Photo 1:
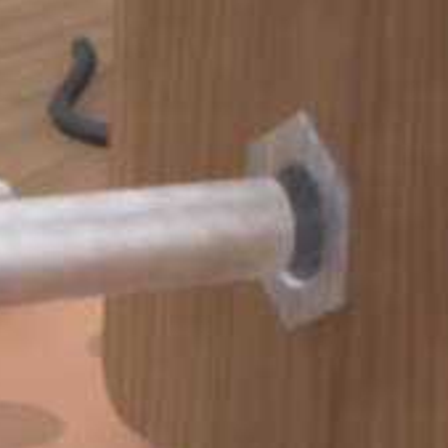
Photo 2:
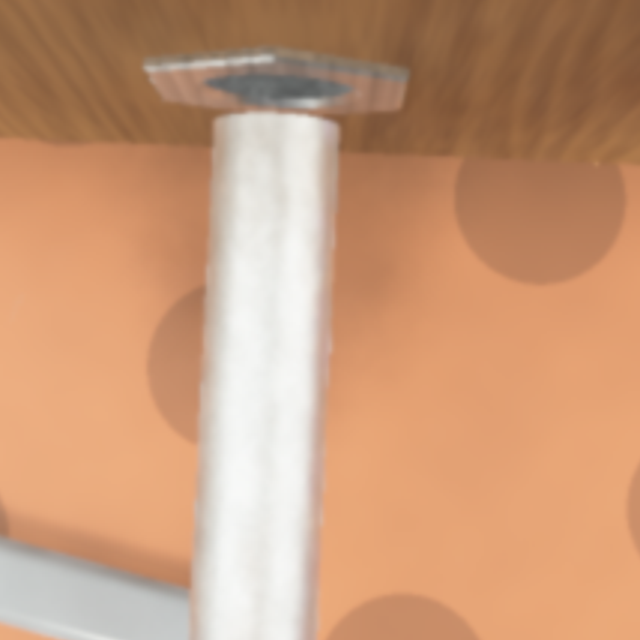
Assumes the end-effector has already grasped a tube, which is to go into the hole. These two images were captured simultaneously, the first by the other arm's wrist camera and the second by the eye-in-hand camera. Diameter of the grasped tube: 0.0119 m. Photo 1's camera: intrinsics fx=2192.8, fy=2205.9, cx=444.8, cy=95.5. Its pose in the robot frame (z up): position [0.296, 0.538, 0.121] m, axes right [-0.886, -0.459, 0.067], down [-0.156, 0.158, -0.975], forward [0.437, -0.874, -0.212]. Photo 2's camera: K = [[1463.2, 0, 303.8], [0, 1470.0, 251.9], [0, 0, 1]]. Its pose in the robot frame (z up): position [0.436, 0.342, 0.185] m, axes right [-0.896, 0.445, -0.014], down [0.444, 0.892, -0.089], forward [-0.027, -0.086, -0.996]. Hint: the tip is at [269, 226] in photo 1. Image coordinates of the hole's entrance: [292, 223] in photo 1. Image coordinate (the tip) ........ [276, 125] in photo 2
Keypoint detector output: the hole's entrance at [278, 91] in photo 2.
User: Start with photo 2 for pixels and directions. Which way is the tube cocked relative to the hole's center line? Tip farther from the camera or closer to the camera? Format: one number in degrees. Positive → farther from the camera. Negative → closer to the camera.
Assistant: +0.3
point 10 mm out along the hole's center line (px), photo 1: [219, 230]
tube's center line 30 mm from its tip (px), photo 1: [38, 250]
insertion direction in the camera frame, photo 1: [0.83, -0.06, 0.55]
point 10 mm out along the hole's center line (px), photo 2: [273, 196]
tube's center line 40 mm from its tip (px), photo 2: [256, 554]
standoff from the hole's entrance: 3 mm
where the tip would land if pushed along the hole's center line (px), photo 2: [278, 92]
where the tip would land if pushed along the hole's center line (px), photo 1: [292, 224]
